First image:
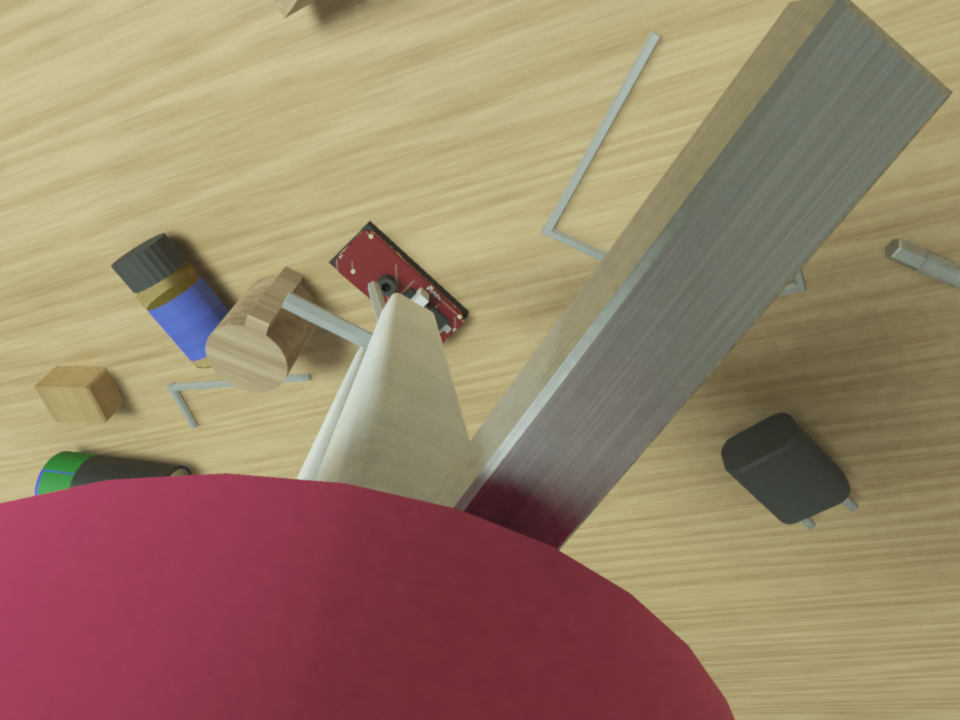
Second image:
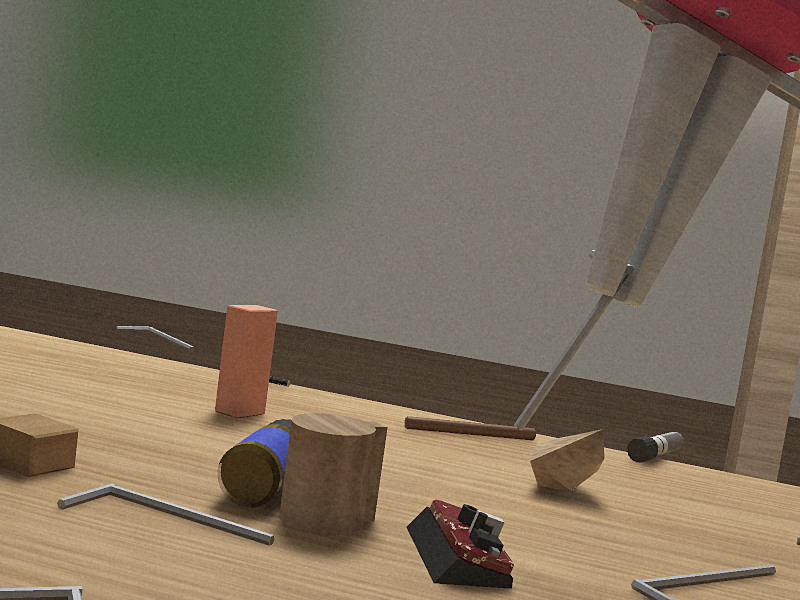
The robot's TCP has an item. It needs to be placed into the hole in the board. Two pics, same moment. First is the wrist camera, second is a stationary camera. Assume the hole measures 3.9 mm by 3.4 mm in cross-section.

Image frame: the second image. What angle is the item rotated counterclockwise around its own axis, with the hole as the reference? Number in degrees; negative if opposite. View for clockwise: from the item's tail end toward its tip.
13
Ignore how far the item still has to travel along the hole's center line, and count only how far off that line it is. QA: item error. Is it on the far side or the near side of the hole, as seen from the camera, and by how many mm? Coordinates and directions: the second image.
Far side, 10.6 mm
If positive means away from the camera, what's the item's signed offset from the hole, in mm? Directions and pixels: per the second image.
+10.6 mm
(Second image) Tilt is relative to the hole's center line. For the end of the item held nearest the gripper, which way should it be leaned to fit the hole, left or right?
left
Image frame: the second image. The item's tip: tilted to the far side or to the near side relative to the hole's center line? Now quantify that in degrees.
near side, 3°
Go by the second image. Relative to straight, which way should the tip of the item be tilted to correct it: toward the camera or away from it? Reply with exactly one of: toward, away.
away
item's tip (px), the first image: [373, 286]
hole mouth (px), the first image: [386, 287]
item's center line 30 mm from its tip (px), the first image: [380, 309]
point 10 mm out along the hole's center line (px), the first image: [384, 297]
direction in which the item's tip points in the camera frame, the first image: [-0.22, -0.31, 0.93]
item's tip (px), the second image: [517, 427]
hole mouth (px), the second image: [472, 508]
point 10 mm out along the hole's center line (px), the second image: [483, 482]
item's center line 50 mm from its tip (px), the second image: [597, 311]
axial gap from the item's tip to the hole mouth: 3.09 cm
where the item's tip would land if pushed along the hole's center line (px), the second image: [484, 507]
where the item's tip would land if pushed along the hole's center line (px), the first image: [381, 257]
